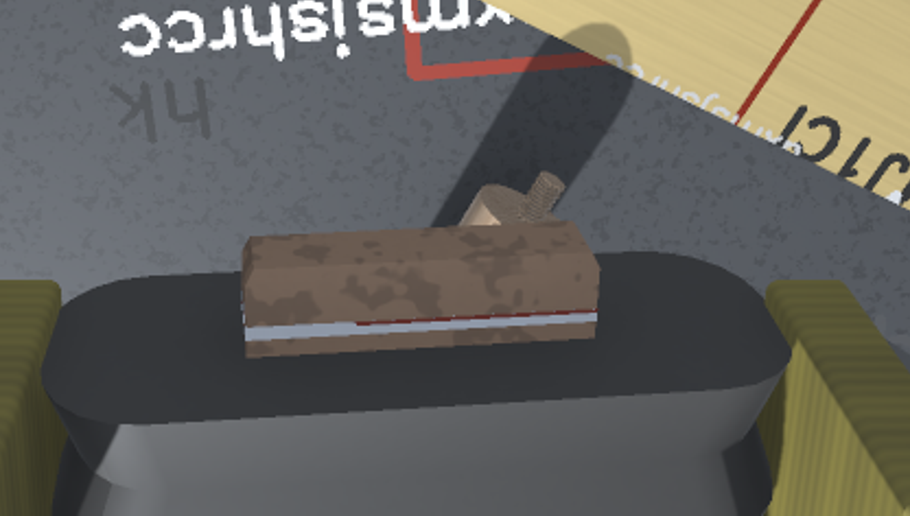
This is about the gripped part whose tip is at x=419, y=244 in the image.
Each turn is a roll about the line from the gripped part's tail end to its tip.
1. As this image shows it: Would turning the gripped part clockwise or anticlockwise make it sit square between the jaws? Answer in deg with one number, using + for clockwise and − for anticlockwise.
5.7

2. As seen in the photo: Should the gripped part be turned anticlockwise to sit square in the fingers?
No

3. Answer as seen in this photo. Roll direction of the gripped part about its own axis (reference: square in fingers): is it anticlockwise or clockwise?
Anticlockwise
